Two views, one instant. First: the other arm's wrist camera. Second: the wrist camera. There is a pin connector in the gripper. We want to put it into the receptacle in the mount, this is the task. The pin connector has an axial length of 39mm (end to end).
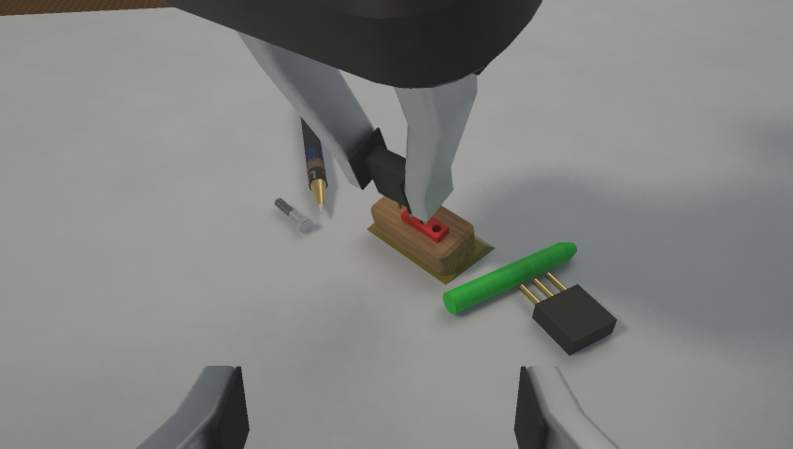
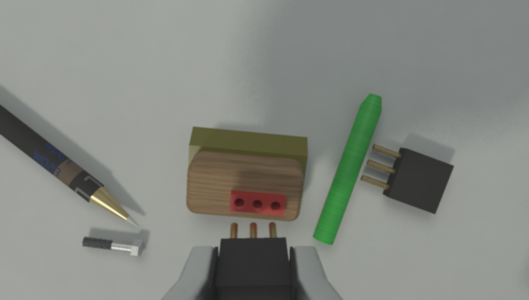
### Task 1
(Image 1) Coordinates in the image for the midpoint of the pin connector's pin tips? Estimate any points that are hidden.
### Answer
(412, 214)

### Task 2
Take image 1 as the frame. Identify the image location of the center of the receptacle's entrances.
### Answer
(424, 220)

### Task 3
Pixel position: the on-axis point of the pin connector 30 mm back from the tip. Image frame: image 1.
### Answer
(398, 175)

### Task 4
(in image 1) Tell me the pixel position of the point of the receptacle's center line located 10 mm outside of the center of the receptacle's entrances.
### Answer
(421, 206)

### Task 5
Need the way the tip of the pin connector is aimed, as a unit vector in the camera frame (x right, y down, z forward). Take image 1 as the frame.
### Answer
[0.22, 0.53, 0.82]

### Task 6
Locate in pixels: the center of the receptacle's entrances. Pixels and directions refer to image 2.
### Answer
(257, 205)

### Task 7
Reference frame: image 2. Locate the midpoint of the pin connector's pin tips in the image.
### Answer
(253, 225)

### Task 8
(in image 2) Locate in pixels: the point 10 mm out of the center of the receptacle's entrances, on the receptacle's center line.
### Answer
(257, 215)

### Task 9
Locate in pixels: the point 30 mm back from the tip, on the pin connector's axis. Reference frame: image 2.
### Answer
(253, 276)

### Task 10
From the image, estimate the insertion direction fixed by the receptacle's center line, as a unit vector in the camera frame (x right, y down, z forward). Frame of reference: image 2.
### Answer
[0.00, -0.31, 0.95]

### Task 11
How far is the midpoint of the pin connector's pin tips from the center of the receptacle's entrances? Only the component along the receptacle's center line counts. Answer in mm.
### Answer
9 mm

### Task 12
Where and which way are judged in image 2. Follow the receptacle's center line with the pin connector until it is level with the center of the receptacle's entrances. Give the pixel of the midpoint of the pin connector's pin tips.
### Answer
(253, 215)

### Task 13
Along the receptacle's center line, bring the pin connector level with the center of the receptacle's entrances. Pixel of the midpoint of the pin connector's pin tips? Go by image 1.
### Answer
(414, 226)

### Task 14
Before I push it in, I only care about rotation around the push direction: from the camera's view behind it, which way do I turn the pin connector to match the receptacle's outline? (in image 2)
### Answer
Clockwise

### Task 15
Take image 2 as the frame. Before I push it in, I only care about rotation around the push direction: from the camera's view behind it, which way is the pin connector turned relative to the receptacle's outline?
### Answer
Counterclockwise

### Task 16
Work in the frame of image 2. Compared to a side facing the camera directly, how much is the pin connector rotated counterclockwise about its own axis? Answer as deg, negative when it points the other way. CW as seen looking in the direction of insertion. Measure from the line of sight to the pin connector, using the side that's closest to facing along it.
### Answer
0.2

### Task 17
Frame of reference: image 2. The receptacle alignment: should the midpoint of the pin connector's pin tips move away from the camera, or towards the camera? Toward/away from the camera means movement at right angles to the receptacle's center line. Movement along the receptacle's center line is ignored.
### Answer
towards

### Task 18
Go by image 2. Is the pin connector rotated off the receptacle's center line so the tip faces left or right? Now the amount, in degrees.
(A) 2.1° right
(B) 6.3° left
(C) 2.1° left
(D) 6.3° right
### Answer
C

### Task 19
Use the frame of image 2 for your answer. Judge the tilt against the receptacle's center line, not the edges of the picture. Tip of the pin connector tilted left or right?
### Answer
Left

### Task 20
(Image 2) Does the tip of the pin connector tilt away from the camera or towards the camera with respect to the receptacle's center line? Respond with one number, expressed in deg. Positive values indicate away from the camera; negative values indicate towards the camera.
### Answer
-7.1

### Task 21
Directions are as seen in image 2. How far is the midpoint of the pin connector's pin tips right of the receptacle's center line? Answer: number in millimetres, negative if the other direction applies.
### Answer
-1

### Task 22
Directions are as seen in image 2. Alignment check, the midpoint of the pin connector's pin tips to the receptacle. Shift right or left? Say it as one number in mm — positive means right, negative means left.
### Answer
1

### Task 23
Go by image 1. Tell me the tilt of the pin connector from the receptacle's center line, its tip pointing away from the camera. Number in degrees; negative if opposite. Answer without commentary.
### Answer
6.2

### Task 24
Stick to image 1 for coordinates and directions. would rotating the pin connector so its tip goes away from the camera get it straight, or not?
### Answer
no
